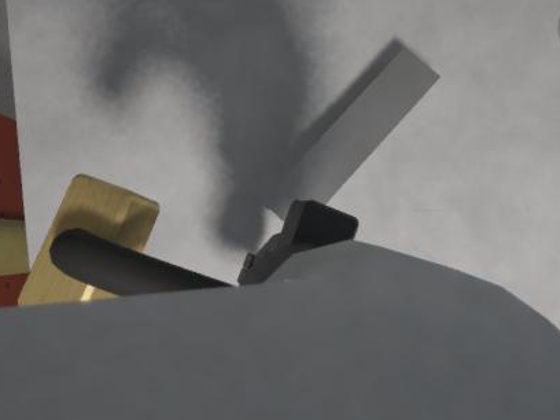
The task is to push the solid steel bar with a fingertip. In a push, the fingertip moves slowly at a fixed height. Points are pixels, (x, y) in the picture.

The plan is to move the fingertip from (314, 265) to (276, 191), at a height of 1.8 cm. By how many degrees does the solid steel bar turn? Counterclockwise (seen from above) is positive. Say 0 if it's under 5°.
-24

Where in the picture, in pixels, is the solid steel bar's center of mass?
(350, 142)
